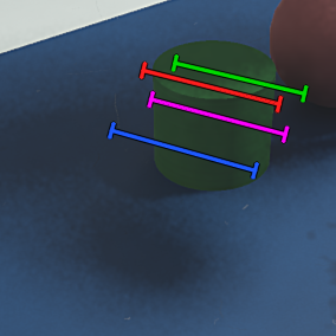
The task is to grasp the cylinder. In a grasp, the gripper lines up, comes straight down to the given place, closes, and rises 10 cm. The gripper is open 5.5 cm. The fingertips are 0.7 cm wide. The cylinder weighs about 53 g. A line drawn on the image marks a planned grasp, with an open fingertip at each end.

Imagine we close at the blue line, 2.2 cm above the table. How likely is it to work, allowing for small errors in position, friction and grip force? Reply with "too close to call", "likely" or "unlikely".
unlikely
